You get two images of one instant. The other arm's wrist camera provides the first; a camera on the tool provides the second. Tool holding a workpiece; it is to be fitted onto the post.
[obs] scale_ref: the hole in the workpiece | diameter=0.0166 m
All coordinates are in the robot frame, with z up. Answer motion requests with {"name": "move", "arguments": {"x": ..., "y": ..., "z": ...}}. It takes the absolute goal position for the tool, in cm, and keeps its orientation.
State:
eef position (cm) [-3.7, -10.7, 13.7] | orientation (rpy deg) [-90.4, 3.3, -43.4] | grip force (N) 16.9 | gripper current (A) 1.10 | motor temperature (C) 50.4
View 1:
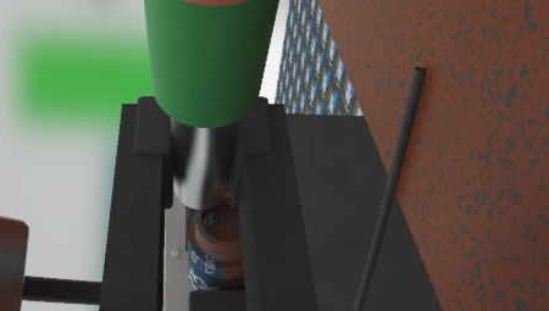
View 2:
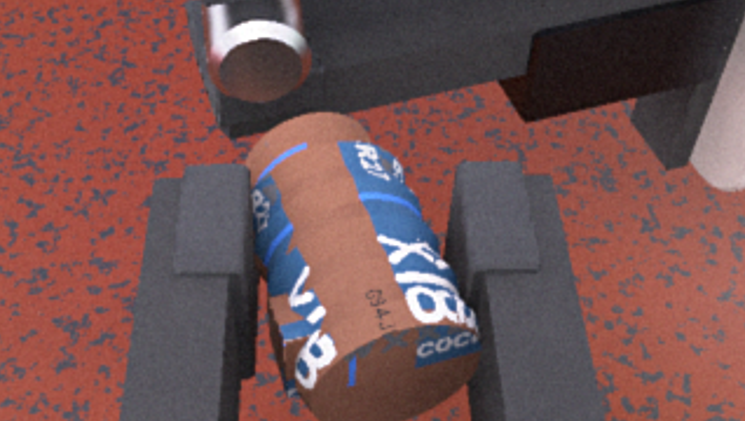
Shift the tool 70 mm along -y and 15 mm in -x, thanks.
{"name": "move", "arguments": {"x": -5.2, "y": -17.7, "z": 13.7}}
